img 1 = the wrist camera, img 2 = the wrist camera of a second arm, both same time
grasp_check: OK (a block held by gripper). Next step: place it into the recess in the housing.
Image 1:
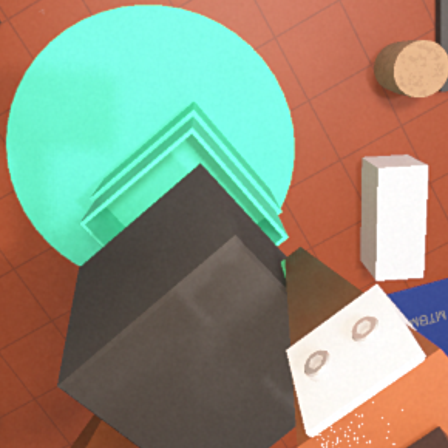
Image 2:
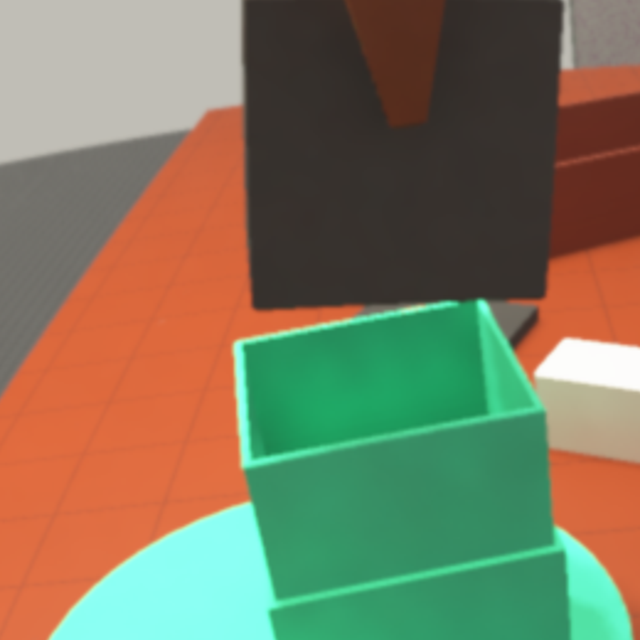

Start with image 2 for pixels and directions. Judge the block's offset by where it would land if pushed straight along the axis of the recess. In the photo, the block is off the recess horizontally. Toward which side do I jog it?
The left side
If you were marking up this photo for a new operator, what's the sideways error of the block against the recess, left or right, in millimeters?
Right, 4.8 mm
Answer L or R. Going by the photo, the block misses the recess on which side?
R
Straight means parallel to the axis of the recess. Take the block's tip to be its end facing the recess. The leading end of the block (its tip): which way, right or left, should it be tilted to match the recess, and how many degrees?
Right, 7.9°
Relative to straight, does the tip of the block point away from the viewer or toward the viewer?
toward
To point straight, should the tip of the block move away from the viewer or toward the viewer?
away
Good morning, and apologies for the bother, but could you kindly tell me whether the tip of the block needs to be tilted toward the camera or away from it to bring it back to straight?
Away
